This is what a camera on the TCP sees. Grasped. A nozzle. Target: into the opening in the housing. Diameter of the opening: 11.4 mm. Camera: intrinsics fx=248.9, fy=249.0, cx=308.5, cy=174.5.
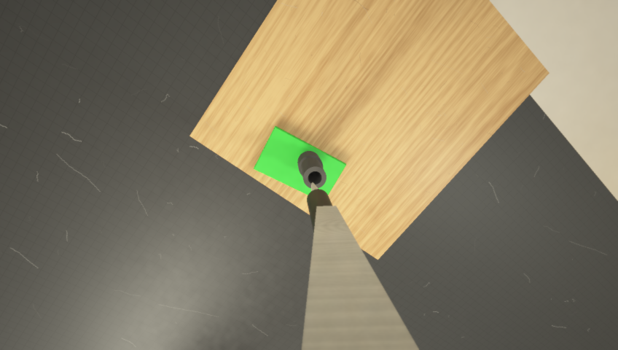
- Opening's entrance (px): (314, 177)
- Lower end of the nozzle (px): (312, 183)
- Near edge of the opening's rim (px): (312, 171)
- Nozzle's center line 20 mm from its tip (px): (315, 192)
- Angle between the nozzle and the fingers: 5 degrees
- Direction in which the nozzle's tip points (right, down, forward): [-0.09, -0.30, 0.95]
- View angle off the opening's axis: 19 degrees
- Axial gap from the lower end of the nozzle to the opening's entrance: 3 mm
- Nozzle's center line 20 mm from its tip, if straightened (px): (315, 192)
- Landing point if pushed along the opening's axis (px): (312, 182)
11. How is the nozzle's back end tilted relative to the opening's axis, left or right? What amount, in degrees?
0 degrees
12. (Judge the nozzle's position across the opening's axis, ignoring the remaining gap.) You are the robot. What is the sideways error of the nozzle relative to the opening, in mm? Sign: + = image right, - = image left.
-3 mm
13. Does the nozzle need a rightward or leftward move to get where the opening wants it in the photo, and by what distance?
Rightward, 3 mm
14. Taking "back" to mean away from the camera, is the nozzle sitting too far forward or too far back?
too far back
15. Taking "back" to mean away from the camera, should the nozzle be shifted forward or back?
forward
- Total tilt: 0 degrees
